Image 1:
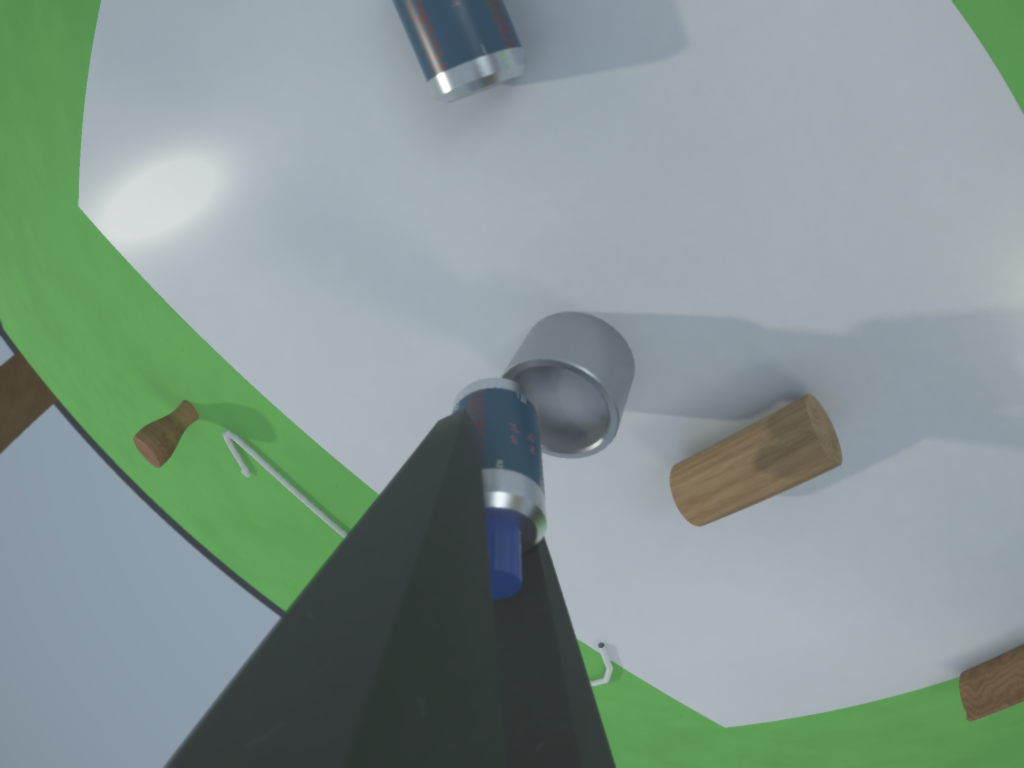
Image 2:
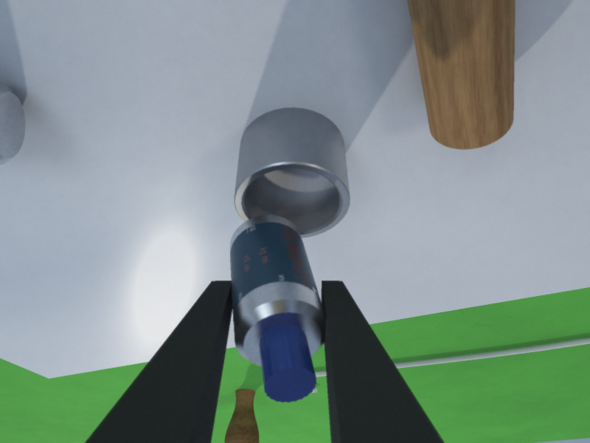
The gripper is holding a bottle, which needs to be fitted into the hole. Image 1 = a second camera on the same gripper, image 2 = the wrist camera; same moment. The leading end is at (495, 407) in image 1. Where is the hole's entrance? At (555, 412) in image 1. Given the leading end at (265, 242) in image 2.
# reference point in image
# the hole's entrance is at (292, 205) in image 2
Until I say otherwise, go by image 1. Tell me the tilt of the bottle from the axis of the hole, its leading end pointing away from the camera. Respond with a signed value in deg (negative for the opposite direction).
9.7
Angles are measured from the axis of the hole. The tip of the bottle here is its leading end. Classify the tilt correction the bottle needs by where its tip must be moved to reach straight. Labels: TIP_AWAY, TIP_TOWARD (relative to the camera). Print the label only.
TIP_TOWARD
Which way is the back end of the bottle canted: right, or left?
It's canted right.
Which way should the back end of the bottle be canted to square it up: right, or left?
It should be canted left.
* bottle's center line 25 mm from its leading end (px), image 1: (494, 478)
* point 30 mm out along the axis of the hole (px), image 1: (514, 497)
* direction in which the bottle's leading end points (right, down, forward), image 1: [-0.01, -0.61, 0.80]
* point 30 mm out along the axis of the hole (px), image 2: (291, 296)
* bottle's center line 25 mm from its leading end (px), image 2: (275, 296)
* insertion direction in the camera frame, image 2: [0.00, -0.78, 0.63]
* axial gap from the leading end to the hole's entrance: 4.3 mm
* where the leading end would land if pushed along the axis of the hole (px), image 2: (266, 231)
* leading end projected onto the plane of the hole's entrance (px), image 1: (501, 397)
